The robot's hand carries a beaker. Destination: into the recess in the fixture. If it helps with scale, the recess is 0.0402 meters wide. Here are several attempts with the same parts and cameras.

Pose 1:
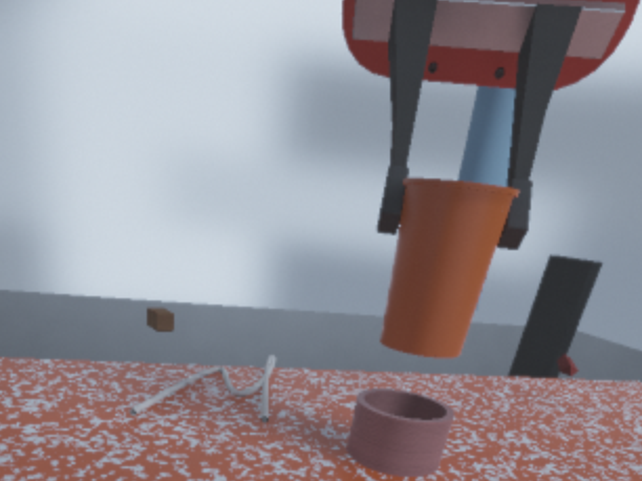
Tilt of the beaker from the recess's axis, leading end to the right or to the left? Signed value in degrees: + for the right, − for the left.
0
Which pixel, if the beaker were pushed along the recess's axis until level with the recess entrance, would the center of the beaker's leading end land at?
(405, 404)
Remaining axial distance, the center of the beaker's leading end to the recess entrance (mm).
27.5 mm

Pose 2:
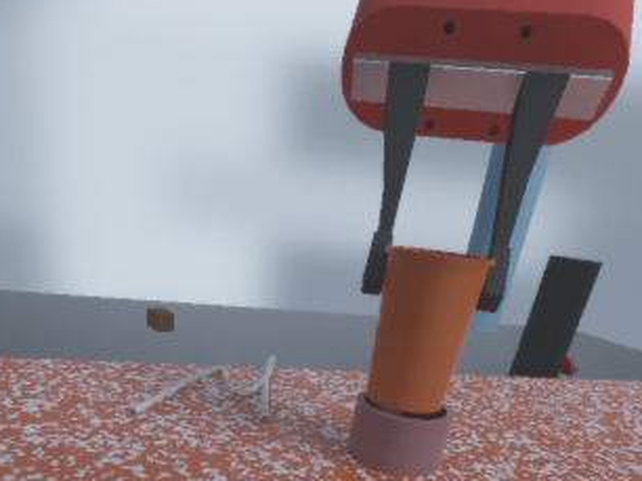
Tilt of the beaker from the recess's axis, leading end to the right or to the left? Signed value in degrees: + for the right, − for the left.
0
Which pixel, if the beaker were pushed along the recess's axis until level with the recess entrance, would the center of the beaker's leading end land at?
(401, 405)
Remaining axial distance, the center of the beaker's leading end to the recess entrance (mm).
3.1 mm

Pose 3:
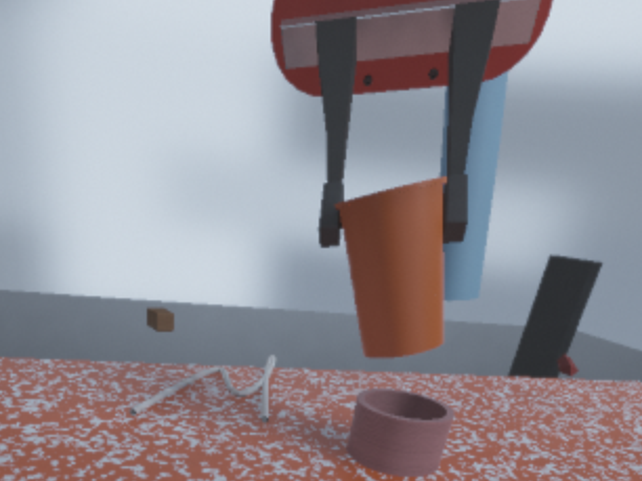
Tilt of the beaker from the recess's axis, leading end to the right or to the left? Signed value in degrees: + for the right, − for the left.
18
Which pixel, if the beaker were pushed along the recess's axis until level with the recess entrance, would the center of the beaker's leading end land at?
(390, 400)
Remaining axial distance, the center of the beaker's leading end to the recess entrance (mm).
25.9 mm

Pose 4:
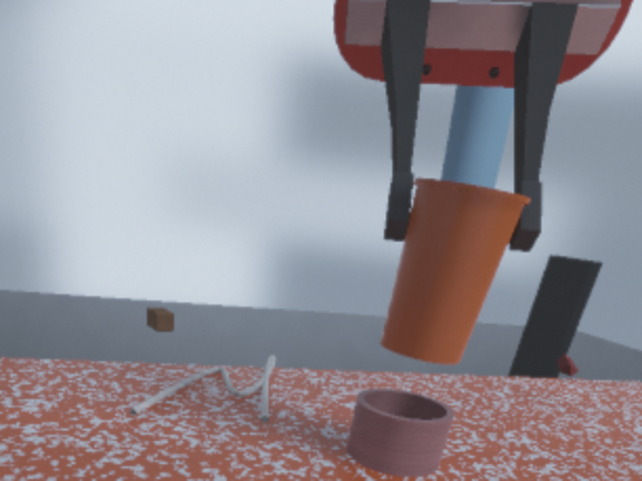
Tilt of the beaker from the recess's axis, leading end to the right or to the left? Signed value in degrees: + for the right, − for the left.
-4
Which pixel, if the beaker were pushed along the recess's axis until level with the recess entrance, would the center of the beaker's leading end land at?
(405, 406)
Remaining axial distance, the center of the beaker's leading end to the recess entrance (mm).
26.4 mm

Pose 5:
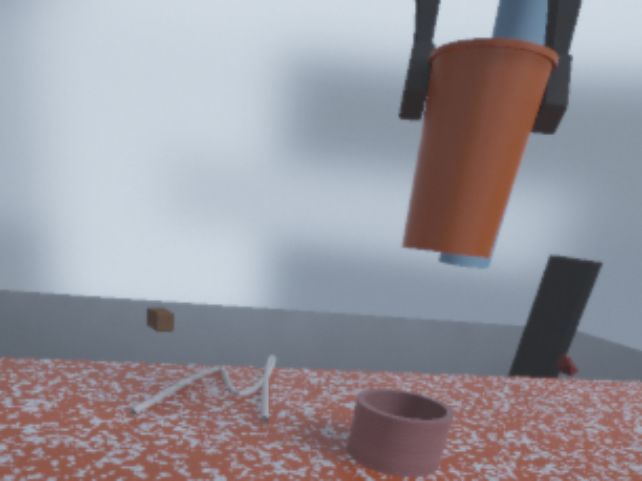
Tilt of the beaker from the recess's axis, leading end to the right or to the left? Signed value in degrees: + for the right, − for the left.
0
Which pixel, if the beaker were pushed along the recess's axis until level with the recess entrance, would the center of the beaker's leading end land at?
(406, 404)
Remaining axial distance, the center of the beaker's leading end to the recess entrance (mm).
66.9 mm

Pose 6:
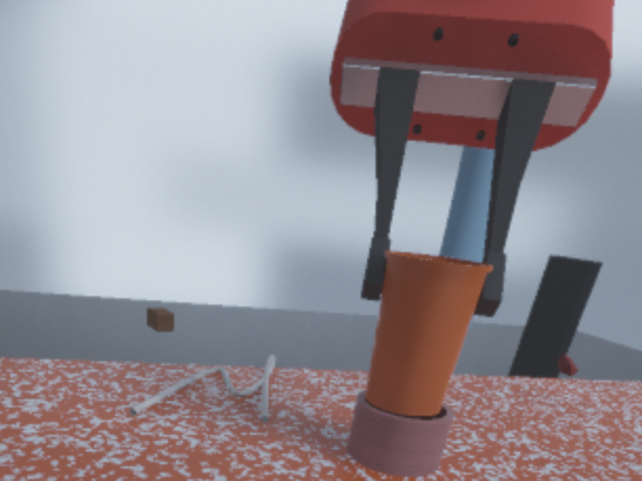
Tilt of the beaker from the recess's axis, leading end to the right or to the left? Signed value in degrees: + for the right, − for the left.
0
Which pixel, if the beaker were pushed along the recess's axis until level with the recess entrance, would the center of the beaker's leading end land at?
(401, 403)
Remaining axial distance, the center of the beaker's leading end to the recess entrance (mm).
0.7 mm

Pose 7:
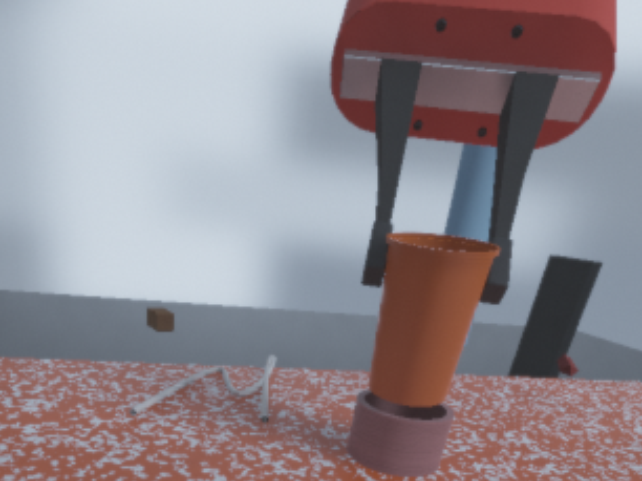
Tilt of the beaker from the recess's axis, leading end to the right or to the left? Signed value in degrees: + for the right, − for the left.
0
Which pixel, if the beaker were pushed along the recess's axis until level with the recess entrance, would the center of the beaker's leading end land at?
(402, 405)
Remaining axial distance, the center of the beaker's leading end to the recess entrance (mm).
7.7 mm

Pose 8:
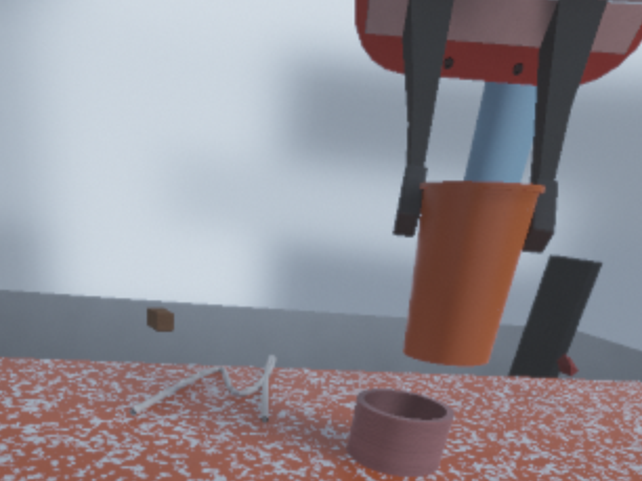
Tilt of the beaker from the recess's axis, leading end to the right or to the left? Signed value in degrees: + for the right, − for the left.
4
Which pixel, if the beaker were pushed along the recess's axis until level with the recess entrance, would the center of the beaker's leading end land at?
(428, 414)
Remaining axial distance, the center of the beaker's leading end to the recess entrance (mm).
27.6 mm
